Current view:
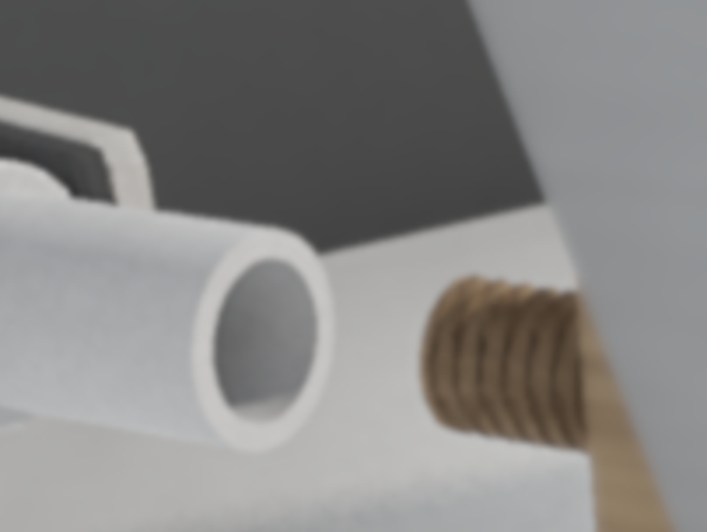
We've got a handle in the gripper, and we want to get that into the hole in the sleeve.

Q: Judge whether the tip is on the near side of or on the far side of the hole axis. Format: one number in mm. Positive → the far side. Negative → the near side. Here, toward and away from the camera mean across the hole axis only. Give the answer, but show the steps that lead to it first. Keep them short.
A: Tip at (460, 353), hole at (267, 341)
Gap along the axis ≈ 13.4 mm
Pushed straight in, it lands at (227, 315)
Its miss has a component of 43.4 px to the near side
Scale that way ≈ 12.38 px/mm
Offset = 43.4 / 12.38 = 3.5 mm
Answer: -3.5

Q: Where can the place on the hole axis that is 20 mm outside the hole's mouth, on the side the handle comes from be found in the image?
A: (612, 398)

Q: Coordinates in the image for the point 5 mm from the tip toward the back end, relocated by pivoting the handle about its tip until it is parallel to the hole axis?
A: (551, 368)

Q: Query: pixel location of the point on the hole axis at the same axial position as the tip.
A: (493, 378)
